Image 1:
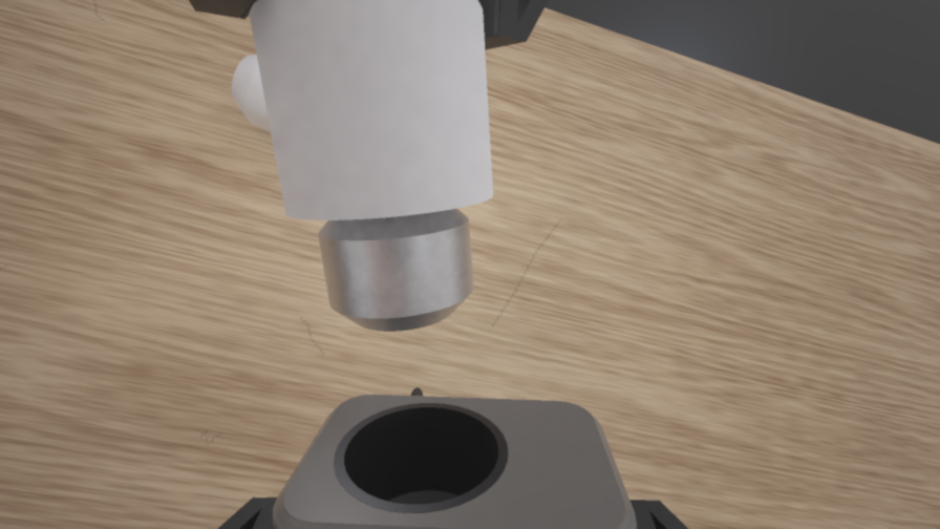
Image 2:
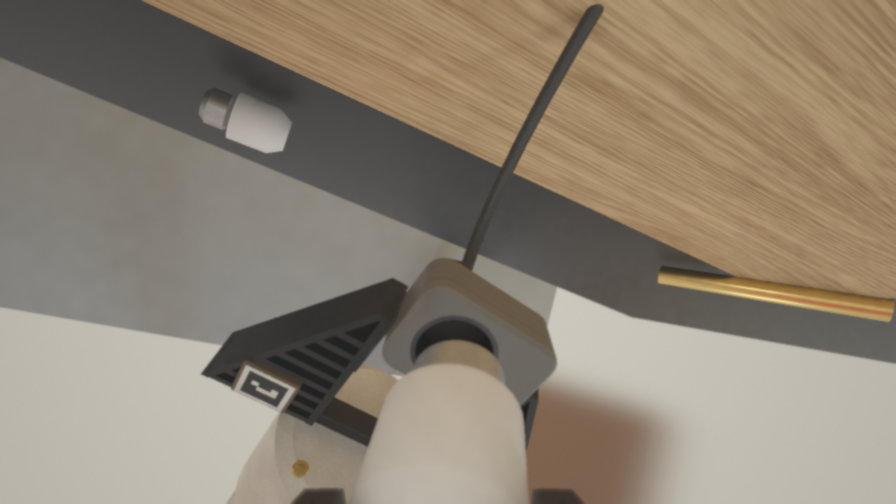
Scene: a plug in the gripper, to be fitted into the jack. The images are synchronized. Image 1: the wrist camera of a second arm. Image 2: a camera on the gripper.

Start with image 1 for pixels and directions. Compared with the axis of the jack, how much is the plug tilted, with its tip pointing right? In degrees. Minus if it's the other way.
+4.8
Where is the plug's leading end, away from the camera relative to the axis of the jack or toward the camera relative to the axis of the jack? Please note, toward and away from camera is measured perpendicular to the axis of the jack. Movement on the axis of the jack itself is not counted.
Away
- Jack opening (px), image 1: [422, 448]
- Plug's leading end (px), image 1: [405, 311]
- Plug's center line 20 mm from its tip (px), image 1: [386, 150]
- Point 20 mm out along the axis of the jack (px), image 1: [420, 292]
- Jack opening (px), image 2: [454, 353]
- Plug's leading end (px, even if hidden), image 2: [459, 371]
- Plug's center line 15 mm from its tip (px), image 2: [451, 426]
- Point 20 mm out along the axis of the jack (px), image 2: [452, 415]
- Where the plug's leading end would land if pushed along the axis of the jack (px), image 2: [460, 327]
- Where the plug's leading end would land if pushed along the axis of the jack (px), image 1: [408, 417]
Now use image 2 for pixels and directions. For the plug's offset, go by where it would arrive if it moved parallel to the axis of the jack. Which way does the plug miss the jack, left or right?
right
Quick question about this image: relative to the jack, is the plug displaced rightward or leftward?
It's displaced rightward.
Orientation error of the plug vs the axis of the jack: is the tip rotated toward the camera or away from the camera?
Away
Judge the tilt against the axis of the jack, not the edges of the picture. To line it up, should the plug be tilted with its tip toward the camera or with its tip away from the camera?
Tilt it 1.7° with its tip toward the camera.
